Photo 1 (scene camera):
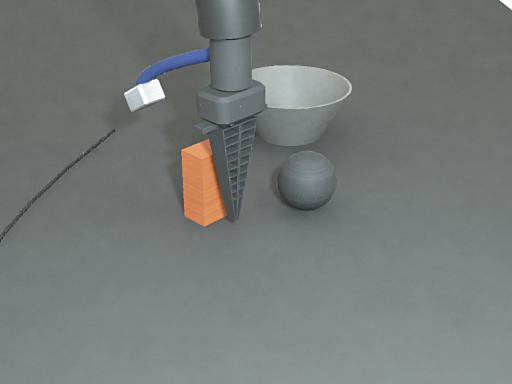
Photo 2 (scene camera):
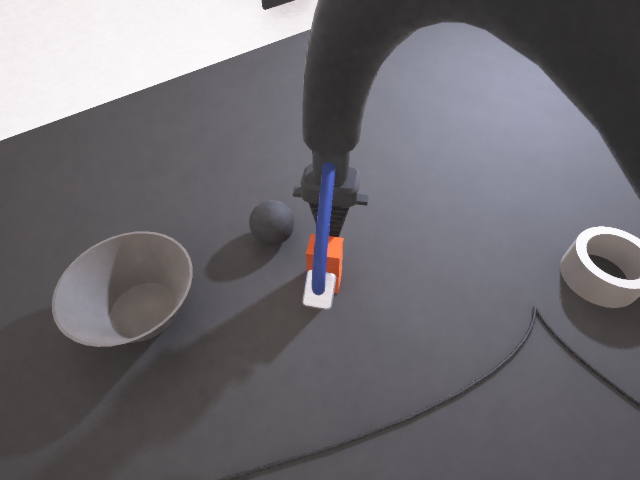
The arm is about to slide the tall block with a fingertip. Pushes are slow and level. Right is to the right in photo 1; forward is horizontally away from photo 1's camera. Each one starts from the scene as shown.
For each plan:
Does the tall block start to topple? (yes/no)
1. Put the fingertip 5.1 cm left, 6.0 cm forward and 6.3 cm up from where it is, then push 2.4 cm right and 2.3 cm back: yes
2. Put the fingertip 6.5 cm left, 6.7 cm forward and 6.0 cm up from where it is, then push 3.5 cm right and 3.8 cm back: yes
